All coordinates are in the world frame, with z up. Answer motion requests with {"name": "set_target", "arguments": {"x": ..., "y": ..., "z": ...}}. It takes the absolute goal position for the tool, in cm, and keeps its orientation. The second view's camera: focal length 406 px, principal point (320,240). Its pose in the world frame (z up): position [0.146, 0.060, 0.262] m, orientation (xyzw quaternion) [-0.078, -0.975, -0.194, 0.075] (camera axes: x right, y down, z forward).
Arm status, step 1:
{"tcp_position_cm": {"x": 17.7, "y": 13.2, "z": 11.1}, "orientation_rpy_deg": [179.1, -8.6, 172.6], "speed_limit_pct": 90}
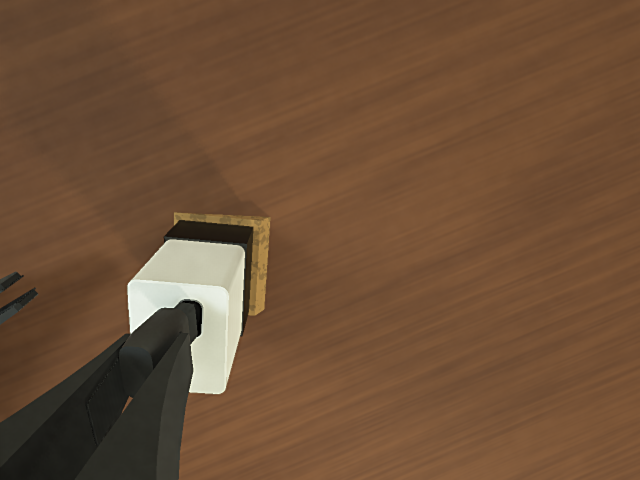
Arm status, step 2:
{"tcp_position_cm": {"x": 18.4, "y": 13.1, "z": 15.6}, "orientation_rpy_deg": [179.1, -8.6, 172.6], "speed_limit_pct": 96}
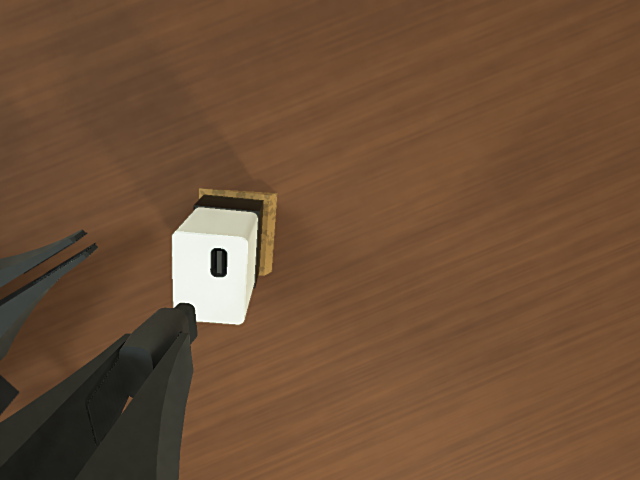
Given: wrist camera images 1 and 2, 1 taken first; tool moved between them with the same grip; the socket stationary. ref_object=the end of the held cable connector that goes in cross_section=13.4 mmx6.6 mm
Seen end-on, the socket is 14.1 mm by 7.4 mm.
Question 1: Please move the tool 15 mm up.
{"name": "set_target", "arguments": {"x": 18.4, "y": 13.1, "z": 17.1}}
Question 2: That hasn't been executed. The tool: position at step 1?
{"x": 17.7, "y": 13.2, "z": 11.1}
